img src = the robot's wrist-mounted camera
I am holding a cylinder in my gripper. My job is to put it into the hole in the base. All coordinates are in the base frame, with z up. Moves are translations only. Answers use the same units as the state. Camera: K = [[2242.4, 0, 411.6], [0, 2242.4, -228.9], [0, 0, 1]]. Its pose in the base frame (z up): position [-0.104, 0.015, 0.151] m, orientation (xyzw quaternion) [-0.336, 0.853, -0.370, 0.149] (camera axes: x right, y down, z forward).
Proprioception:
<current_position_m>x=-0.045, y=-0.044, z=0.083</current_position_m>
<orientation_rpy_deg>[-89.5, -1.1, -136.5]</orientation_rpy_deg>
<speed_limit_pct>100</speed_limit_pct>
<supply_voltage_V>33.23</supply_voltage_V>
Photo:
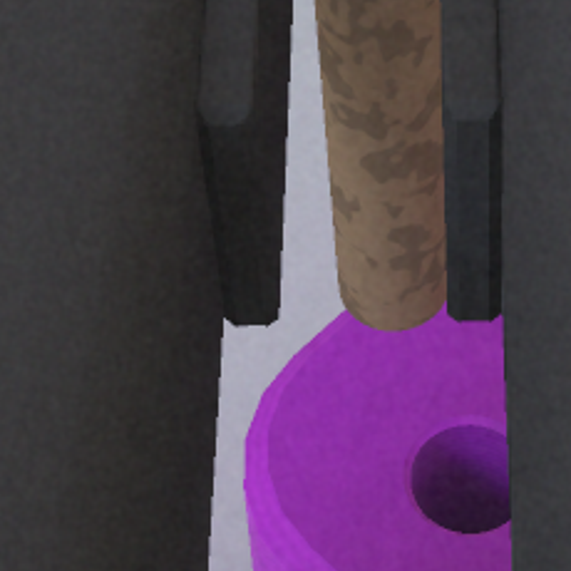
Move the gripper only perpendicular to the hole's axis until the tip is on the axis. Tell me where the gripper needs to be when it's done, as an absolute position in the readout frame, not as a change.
x=-0.053, y=-0.041, z=0.083

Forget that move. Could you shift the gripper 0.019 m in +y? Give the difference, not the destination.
x=0.000, y=0.019, z=0.000
